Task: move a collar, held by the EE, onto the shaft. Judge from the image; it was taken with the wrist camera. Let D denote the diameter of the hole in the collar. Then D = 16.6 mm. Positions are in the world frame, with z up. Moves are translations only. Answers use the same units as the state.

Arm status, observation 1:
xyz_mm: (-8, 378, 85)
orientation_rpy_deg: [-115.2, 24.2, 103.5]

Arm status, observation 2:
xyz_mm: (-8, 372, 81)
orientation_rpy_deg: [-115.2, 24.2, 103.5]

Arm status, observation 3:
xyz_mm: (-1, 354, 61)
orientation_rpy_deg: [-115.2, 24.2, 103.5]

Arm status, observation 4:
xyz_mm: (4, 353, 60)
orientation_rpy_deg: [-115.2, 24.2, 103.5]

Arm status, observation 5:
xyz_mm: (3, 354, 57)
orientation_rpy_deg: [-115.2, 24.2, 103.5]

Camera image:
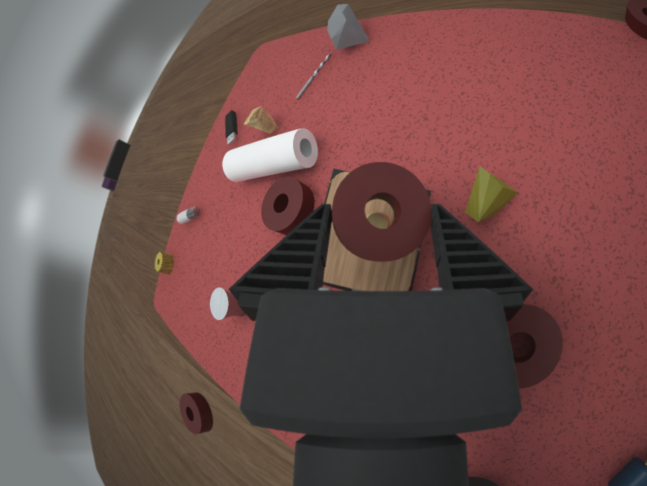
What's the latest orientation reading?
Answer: [-115.2, 24.2, 103.5]

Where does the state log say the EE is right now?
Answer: (3, 354, 57)
